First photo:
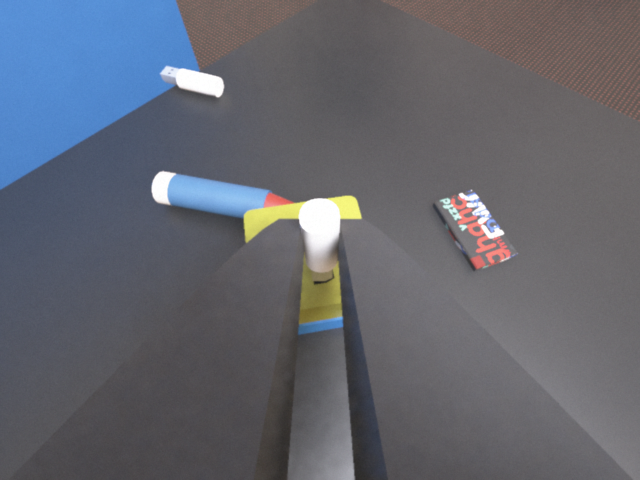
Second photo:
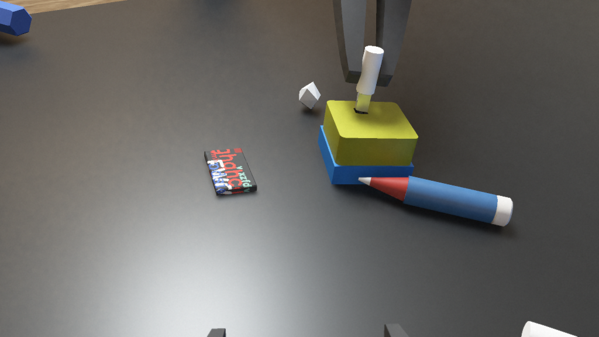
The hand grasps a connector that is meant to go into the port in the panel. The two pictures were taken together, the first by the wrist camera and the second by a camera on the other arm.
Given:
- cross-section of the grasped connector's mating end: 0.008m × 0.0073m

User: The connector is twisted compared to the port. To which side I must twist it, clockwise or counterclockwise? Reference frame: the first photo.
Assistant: Counterclockwise
